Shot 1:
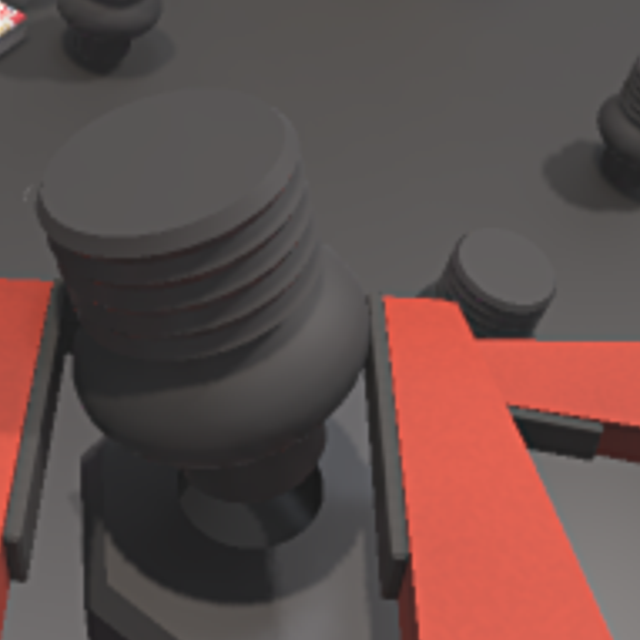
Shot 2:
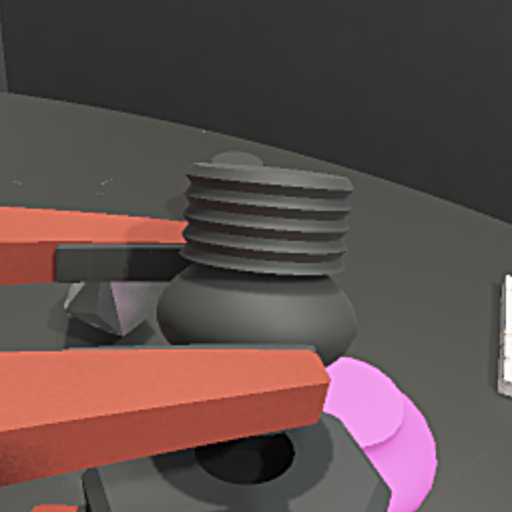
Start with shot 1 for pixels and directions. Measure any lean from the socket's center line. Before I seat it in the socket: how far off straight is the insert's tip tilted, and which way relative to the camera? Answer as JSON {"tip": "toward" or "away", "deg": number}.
{"tip": "toward", "deg": 6}

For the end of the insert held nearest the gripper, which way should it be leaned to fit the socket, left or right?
right
